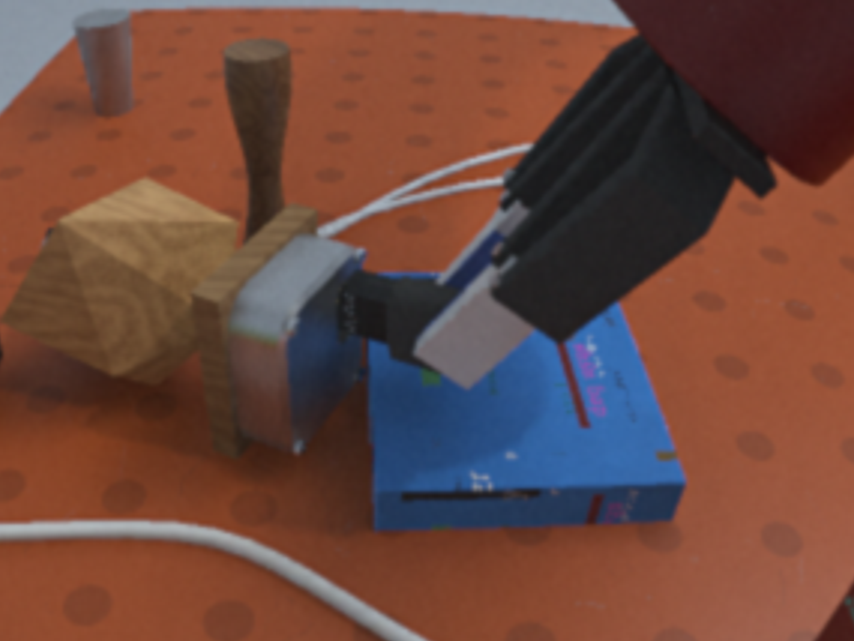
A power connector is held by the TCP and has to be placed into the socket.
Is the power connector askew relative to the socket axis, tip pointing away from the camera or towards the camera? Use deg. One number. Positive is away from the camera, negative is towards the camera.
2
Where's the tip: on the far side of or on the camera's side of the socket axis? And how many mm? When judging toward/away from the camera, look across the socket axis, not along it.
Can't tell exactly from this view: probably between 10.0 mm to the camera's side and 2.0 mm to the far side. A closer look or another angle would help.
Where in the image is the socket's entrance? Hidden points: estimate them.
(344, 313)
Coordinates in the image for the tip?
(350, 305)
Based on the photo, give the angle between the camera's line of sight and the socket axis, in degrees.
68
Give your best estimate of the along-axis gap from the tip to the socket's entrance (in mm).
2.0
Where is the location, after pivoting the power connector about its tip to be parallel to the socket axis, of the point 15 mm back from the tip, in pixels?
(391, 317)
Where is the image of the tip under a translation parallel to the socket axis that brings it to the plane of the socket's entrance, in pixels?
(345, 303)
